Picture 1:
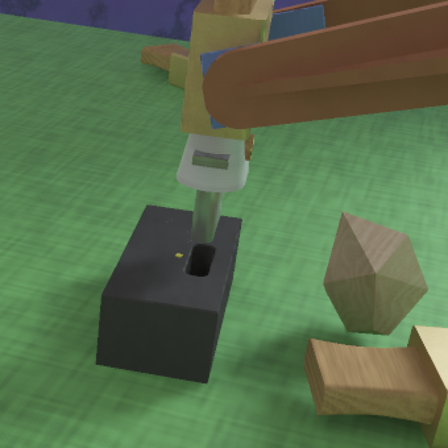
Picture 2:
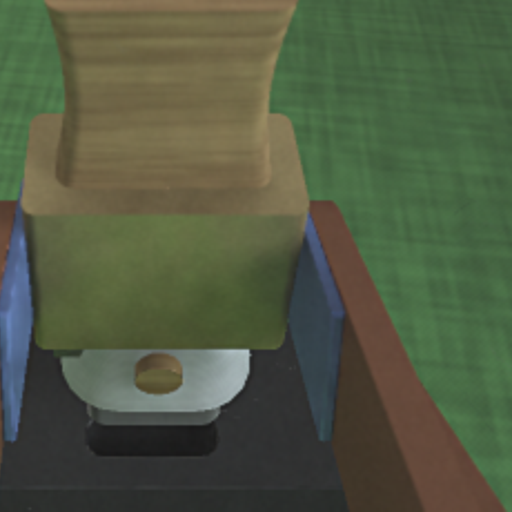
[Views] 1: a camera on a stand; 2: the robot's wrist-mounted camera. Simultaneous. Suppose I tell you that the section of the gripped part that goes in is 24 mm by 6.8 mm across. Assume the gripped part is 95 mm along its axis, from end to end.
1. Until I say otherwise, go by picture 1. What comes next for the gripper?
It's lined up and straight, so slide it straight in.
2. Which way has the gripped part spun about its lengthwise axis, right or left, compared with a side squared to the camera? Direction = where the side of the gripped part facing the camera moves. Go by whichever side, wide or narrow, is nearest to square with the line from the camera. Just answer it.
left
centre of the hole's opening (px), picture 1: (200, 259)
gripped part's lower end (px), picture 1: (205, 228)
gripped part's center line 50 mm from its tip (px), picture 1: (228, 59)
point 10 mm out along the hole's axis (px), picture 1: (204, 229)
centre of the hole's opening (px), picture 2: (151, 435)
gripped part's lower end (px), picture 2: (153, 407)
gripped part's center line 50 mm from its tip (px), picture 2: (160, 230)
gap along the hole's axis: 10 mm
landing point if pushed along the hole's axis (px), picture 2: (151, 436)
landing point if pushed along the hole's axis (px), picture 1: (200, 259)
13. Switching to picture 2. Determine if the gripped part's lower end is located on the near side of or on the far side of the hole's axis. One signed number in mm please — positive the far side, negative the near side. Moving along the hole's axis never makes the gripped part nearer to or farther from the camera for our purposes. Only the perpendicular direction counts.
0
